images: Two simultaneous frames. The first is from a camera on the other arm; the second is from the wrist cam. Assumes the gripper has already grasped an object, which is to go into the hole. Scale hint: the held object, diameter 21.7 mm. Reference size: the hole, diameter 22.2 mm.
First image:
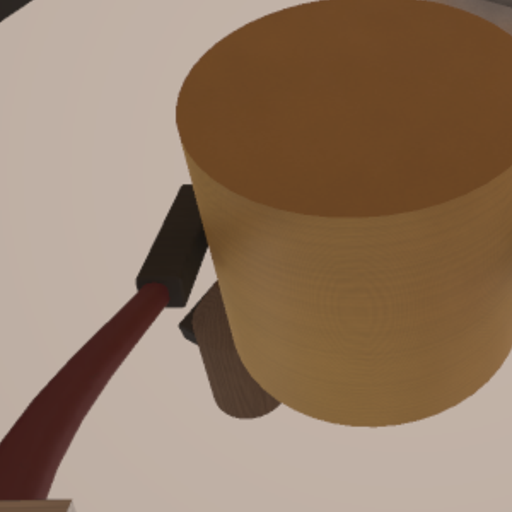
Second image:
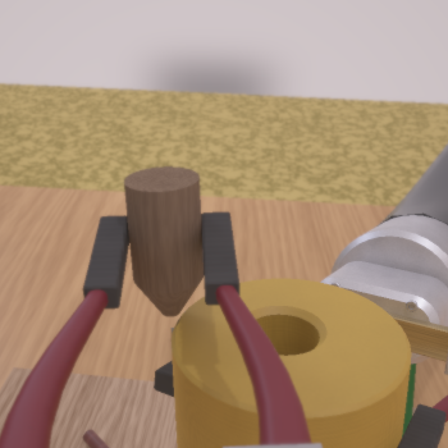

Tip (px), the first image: [227, 282]
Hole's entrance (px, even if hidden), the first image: [365, 304]
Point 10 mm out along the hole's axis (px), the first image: [367, 330]
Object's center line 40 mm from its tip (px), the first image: [249, 375]
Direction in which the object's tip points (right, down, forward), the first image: [0.00, -0.74, -0.67]
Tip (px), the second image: [171, 312]
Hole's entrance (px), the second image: [281, 328]
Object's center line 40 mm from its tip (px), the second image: [162, 192]
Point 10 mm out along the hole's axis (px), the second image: [282, 299]
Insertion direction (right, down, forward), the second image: [0.03, 0.93, 0.37]
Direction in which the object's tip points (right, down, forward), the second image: [0.04, 0.93, 0.37]
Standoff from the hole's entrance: 0.2 mm
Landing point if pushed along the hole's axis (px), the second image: [171, 312]
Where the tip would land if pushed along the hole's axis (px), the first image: [227, 282]
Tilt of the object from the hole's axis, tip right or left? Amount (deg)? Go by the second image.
Right, 1 degree
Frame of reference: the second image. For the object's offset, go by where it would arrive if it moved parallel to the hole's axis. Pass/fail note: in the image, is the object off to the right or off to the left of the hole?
Off to the left
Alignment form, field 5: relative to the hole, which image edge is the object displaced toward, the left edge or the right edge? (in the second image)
Left edge
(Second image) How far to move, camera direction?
9.6 mm toward the camera.
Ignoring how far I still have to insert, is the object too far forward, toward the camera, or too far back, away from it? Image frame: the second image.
It's too far back.
